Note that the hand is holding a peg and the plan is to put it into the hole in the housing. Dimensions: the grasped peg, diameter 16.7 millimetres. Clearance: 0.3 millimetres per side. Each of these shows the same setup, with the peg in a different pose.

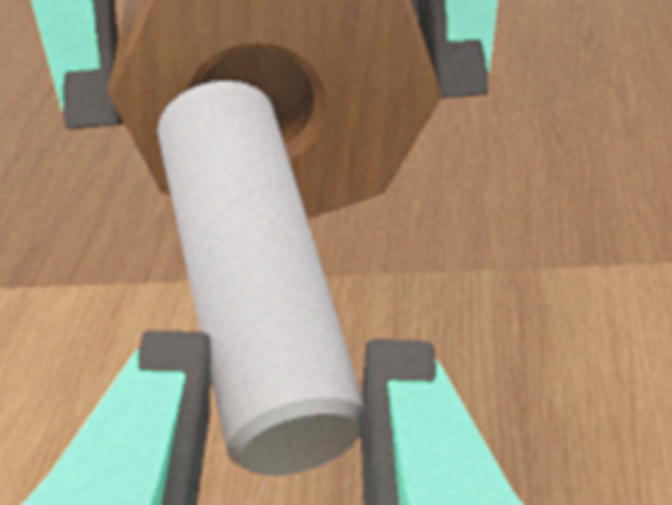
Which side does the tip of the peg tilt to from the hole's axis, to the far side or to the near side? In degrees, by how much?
Near side, 16°

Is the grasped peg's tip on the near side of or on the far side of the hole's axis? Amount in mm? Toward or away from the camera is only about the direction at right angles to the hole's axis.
0 mm

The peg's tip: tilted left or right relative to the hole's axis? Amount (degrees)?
Left, 11°

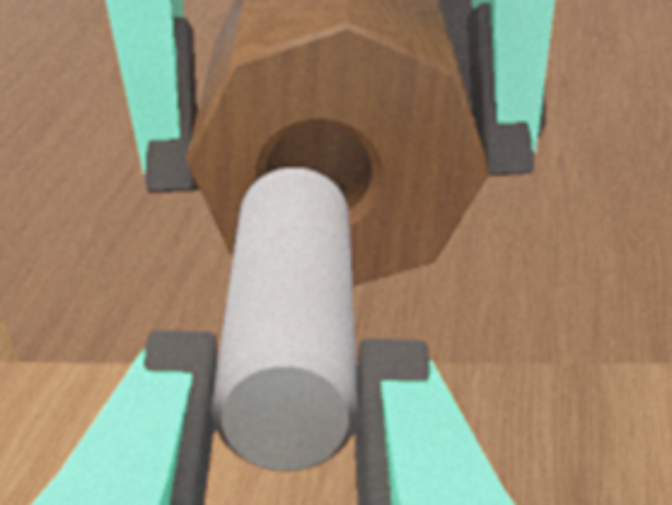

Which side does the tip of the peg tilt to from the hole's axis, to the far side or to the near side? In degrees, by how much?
Far side, 4°

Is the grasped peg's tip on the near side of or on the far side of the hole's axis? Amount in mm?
Far side, 3 mm

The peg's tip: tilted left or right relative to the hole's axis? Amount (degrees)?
0°

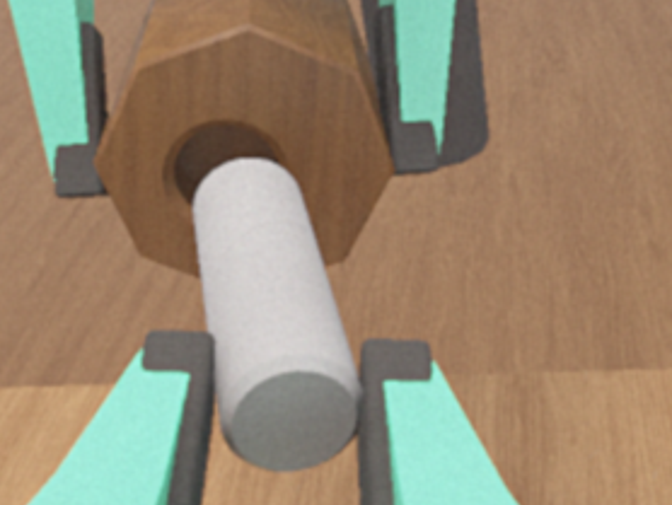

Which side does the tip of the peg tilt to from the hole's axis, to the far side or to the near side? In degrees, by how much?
Far side, 1°

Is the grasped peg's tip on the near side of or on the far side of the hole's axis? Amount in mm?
0 mm

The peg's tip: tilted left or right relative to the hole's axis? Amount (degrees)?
Left, 7°

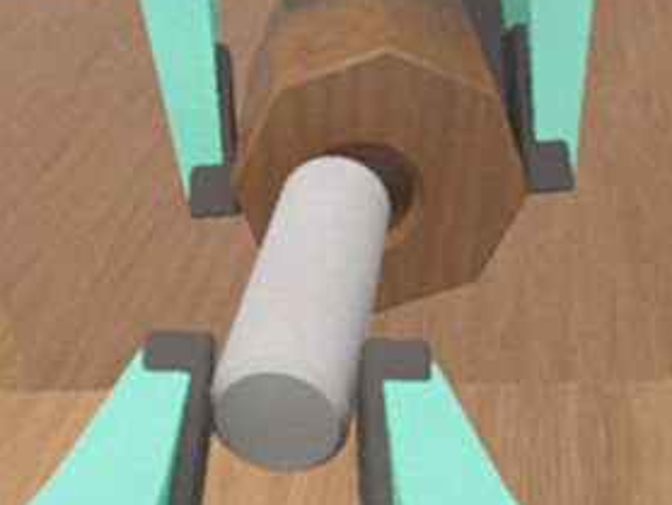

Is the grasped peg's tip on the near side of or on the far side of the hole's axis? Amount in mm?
Near side, 3 mm

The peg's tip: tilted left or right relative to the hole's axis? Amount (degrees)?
Right, 8°

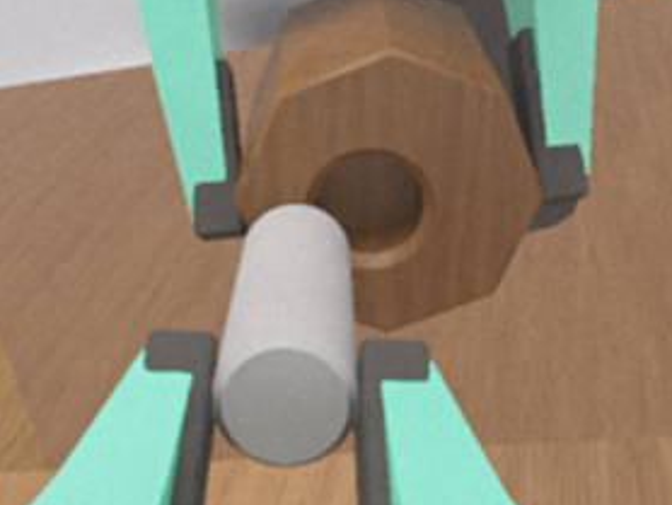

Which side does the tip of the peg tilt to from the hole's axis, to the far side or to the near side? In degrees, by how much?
Far side, 7°

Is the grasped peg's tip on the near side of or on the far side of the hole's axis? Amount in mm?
Far side, 6 mm

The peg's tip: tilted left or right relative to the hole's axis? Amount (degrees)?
0°

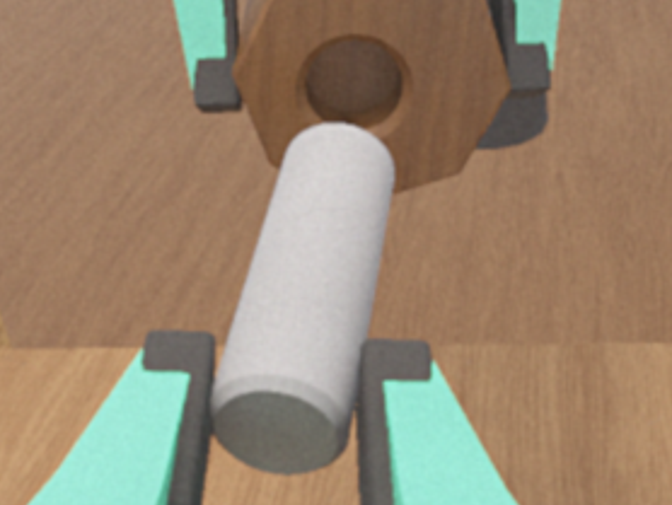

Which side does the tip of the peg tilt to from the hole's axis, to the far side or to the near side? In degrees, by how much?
Near side, 9°

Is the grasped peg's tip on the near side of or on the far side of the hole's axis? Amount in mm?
0 mm

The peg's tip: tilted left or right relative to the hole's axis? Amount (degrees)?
Right, 9°

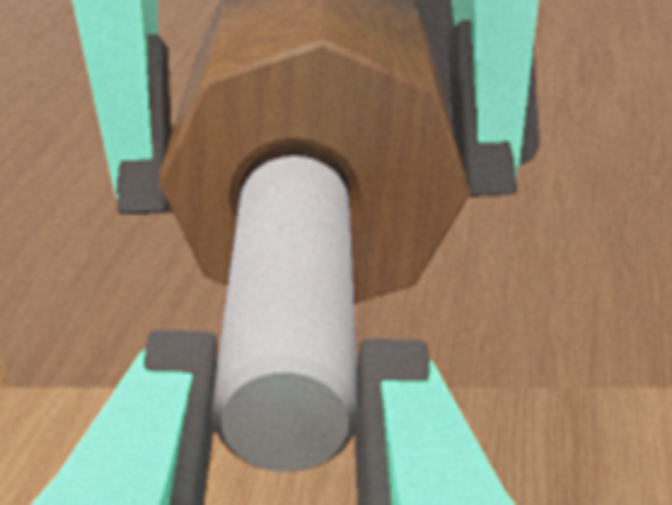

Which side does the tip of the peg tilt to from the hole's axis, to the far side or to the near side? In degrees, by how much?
0°

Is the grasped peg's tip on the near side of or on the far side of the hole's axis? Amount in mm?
0 mm

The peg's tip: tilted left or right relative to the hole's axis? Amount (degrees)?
0°

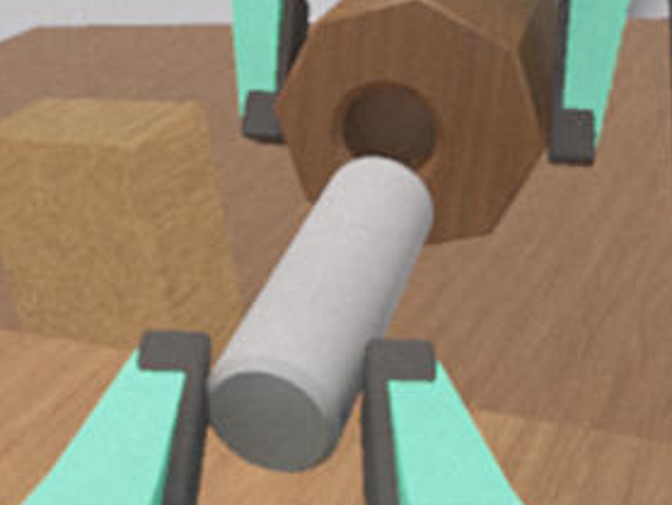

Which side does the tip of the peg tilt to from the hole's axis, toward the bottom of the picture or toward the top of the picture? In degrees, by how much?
Up, 4°

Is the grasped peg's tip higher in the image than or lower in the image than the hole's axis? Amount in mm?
0 mm

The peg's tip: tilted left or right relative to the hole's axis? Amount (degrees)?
0°
